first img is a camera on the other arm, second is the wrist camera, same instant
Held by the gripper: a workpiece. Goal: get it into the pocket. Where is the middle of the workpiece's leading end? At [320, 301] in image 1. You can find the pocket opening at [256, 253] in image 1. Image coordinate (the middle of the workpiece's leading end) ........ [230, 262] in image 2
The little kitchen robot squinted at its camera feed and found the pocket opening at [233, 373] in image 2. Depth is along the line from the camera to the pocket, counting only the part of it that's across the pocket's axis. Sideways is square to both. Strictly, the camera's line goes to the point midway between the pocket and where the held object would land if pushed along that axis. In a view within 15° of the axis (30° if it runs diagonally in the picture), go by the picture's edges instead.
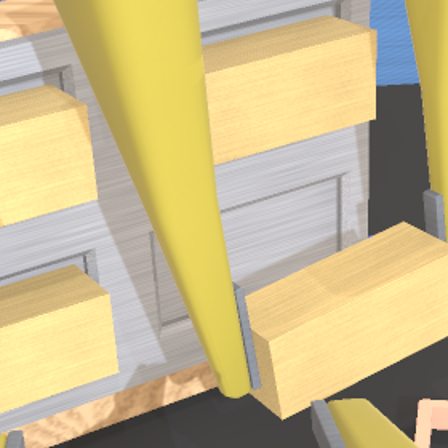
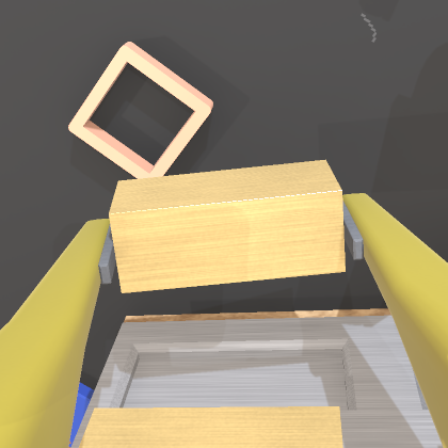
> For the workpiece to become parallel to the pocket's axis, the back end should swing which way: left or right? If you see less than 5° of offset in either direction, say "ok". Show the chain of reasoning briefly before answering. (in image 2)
Leading end at [230, 262]
20 mm back along its center line: [223, 190]
If it were straight, that would be at [223, 190]
The difference has a component of 0.0 px right
At about 4.02 px/mm, that's 0.0 / 4.02 = 0.0 mm
Its back end leans asin(0.0 / 20) = 0° that way
Answer: ok

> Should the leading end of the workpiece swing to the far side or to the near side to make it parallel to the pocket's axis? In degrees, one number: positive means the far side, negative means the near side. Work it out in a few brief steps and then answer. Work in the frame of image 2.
If it were straight, the workpiece would be seen about 64° from end-on
It's seen about 64° from end-on
Its back end leans 64 - 64 = 0°
Answer: 0

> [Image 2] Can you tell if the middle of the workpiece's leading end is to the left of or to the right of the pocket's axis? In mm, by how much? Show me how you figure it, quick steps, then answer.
Leading end at [230, 262], pocket at [233, 373]
Gap along the axis ≈ 34.4 mm
Pushed straight in, it lands at [242, 373]
Its miss has a component of 8.4 px right
Scale that way ≈ 3.63 px/mm
Offset = 8.4 / 3.63 = 2.3 mm
Answer: 2.3 mm right

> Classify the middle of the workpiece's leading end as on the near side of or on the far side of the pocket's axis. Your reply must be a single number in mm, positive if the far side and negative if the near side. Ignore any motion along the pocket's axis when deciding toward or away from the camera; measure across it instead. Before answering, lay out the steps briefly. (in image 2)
Image 2: leading end at [230, 262], pocket at [233, 373]
Image 1: leading end at [320, 301], pocket at [256, 253]
Let g be the gap along the axis, d the offset away from image 2's camera, and s the offset to the right in image 2
s ≈ 2.3 mm
In image 2 it looks 27.9 mm out along the axis: 0.82 g + 0.57 d = 27.9
In image 1 it looks 1.5 mm across the axis (down is positive): 0.63 d + 0.77 s = 1.5
Solving: g = 34.3 mm, d = -0.4 mm
Answer: -0.4

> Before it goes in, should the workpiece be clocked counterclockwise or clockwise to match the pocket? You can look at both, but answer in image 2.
clockwise
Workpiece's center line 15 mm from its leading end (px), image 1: [355, 324]
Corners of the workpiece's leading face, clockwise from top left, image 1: [221, 307], [403, 221], [410, 296], [236, 382]
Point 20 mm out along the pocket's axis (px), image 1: [296, 279]
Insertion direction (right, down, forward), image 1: [-0.44, -0.43, 0.79]
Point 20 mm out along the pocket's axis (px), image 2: [226, 310]
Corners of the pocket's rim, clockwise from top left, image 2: [137, 347], [341, 342], [348, 405], [116, 406]
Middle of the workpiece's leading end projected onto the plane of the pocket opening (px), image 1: [248, 255]

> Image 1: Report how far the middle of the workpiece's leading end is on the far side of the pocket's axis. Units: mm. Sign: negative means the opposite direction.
-1.8
